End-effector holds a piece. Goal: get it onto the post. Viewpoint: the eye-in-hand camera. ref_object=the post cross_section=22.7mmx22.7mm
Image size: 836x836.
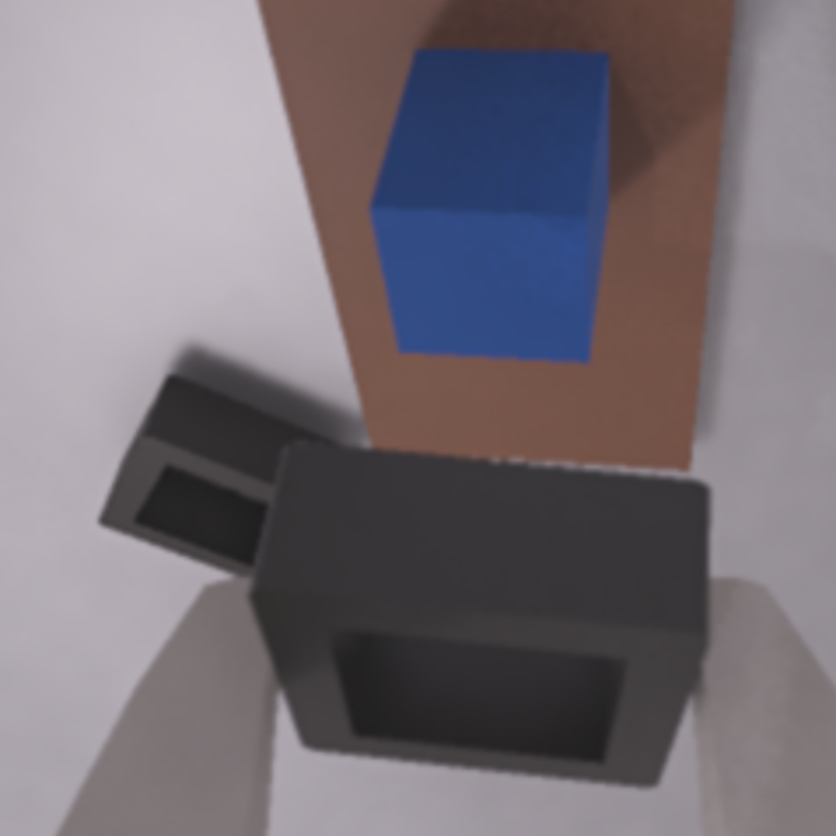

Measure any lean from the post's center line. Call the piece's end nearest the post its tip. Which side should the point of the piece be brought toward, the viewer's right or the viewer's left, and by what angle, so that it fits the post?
The viewer's right, 2°
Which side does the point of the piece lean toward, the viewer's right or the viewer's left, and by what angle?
The viewer's left, 2°
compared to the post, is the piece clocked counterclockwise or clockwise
clockwise
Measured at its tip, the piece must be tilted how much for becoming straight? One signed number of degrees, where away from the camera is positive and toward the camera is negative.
+2°
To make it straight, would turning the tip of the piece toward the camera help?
No
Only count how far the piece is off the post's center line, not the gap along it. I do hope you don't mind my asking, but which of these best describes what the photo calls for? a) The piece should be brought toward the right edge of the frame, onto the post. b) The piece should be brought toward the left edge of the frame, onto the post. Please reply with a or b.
b
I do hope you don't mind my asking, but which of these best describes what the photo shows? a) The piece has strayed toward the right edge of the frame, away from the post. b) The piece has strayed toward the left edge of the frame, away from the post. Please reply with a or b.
a
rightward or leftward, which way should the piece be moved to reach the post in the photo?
leftward
